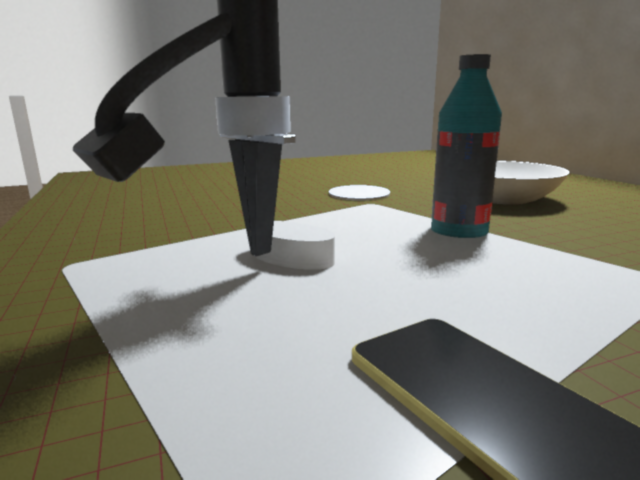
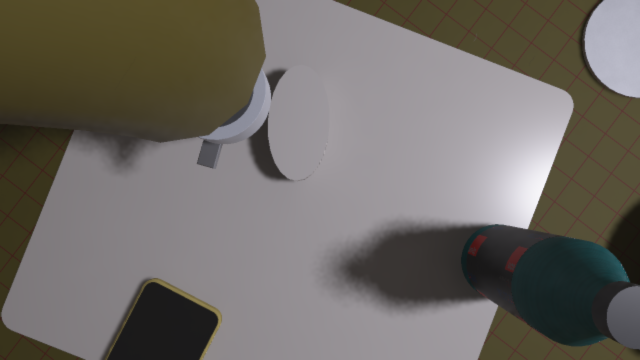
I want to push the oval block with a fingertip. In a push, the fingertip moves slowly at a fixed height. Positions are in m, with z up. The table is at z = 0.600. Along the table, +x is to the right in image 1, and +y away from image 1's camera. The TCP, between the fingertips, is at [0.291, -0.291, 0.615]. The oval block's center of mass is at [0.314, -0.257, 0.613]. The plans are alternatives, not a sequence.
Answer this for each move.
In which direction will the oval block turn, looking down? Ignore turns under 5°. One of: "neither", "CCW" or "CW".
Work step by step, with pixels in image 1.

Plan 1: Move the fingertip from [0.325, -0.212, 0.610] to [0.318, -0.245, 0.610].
Center of mass: [291, 243]
Path: [304, 233] to [295, 242]
Looking along the push, its line passes 0.002 m left of the center of mass.
That leaves almost no lever to turn it.
Answer: neither

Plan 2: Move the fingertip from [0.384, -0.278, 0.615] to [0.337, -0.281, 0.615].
Center of mass: [291, 243]
Path: [366, 248] to [315, 250]
Looking along the push, its line passes 0.026 m left of the center of mass.
Pushing on the left turns it clockwise.
Answer: CW

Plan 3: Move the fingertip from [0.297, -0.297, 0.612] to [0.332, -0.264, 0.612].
Center of mass: [291, 243]
Path: [268, 260] to [308, 247]
Looking along the push, its line passes 0.017 m right of the center of mass.
Pushing on the right turns it counterclockwise.
Answer: CCW

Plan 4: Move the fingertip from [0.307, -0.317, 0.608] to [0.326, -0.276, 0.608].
Center of mass: [291, 243]
Path: [277, 273] to [302, 256]
Looking along the push, its line passes 0.019 m right of the center of mass.
Pushing on the right turns it counterclockwise.
Answer: CCW

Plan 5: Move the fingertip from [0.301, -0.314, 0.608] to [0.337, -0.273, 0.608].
Center of mass: [291, 243]
Path: [270, 271] to [314, 254]
Looking along the push, its line passes 0.028 m right of the center of mass.
Pushing on the right turns it counterclockwise.
Answer: CCW

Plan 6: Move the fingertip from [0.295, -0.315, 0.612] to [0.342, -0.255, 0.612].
Center of mass: [291, 243]
Path: [262, 267] to [319, 243]
Looking along the push, its line passes 0.020 m right of the center of mass.
Pushing on the right turns it counterclockwise.
Answer: CCW
